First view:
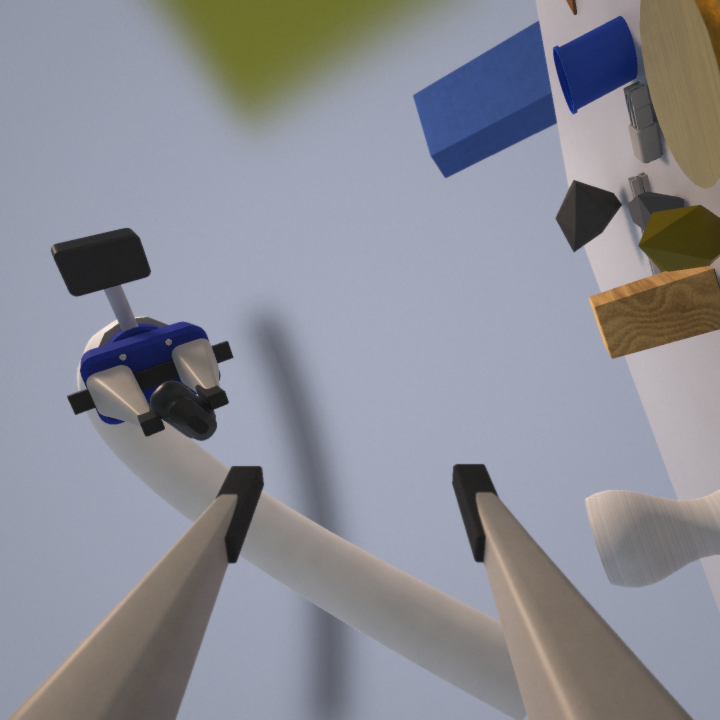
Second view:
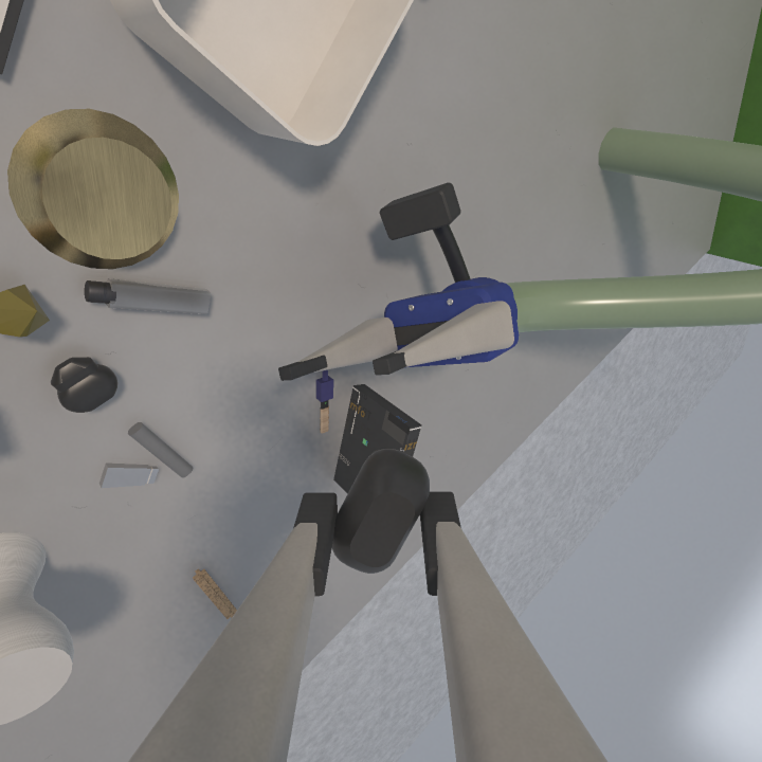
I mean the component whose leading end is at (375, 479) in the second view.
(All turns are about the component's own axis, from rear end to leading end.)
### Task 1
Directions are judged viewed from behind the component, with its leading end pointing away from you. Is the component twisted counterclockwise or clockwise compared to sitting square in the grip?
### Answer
clockwise
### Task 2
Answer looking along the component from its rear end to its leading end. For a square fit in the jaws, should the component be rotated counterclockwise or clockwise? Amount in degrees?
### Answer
28 deg counterclockwise
